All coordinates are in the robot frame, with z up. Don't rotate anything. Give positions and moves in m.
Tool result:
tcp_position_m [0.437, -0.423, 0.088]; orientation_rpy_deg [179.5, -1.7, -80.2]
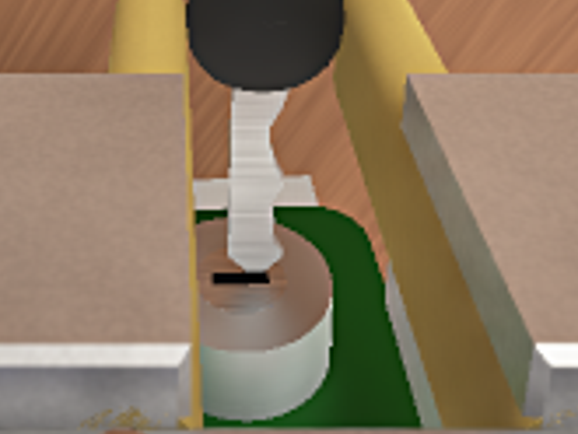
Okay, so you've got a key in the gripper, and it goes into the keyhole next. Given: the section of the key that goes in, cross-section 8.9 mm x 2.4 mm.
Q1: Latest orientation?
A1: [179.5, -1.7, -80.2]
